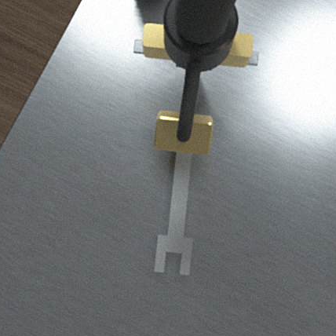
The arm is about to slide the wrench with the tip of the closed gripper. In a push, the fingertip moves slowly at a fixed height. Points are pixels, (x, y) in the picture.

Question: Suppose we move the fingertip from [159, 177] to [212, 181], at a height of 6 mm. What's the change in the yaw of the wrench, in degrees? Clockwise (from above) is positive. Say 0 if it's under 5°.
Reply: 27
